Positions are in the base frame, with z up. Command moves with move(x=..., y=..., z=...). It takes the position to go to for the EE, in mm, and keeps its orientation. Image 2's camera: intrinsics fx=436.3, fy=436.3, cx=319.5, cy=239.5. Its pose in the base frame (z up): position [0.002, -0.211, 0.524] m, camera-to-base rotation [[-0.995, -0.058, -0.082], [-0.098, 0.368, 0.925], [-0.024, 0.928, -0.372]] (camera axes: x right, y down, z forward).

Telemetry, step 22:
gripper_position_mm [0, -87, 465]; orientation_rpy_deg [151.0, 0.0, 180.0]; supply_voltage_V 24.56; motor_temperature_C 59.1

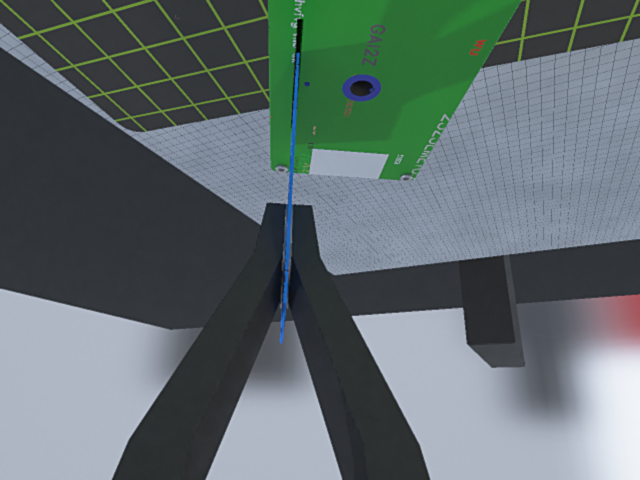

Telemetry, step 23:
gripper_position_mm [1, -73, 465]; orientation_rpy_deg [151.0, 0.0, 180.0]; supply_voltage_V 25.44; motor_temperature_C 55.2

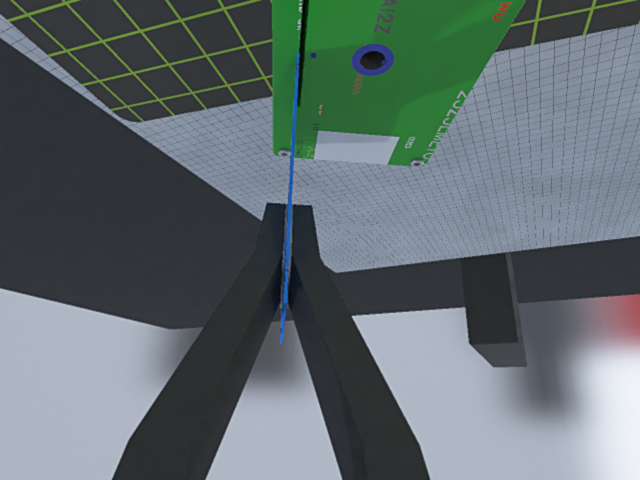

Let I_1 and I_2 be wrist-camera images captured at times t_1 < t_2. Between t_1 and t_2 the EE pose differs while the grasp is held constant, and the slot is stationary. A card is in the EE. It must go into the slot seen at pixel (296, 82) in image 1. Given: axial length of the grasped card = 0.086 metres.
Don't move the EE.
move(x=1, y=-73, z=465)

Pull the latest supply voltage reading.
25.44 V
